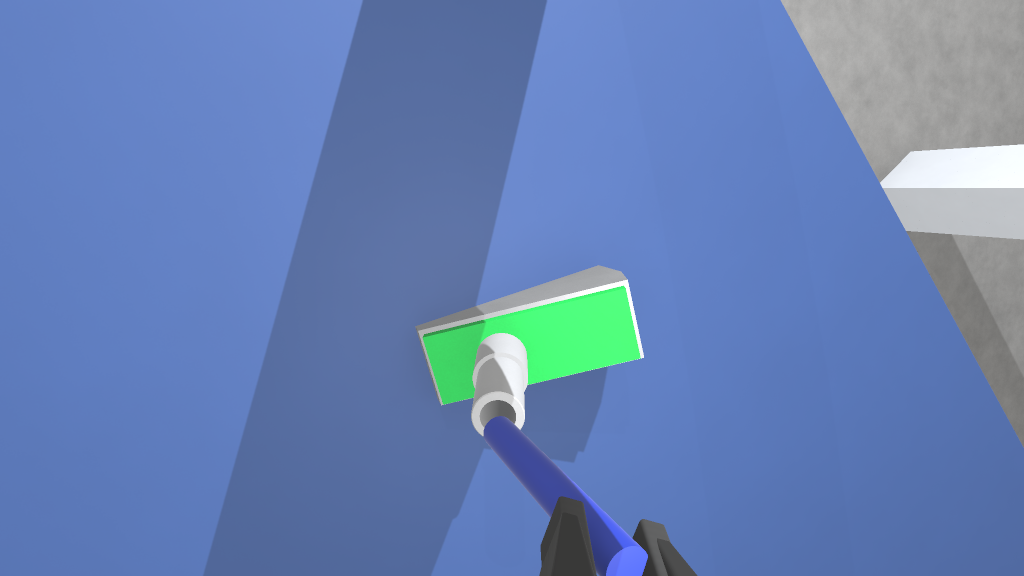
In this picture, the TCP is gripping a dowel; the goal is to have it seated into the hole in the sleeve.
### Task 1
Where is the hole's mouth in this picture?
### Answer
(497, 416)
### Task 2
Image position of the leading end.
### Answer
(498, 431)
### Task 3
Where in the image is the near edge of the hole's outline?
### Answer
(498, 400)
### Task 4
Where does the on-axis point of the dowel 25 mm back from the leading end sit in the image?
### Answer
(526, 461)
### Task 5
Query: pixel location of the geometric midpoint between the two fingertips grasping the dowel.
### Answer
(601, 535)
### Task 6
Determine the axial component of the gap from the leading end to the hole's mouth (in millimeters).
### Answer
15.0
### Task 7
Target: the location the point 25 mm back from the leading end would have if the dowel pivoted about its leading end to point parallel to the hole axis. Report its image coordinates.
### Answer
(496, 469)
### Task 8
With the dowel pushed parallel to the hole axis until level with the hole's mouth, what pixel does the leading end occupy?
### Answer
(499, 412)
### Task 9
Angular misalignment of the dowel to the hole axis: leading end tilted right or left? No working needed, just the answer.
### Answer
Left
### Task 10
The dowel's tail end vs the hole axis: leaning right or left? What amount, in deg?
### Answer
22° right
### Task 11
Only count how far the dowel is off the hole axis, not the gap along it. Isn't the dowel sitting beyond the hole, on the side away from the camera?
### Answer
No
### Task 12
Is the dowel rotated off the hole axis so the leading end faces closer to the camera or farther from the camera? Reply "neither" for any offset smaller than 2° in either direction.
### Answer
Farther
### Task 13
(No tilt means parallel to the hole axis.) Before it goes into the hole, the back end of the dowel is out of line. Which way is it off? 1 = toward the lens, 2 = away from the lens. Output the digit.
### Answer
1
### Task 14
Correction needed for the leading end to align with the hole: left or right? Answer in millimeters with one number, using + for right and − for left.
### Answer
-0.5
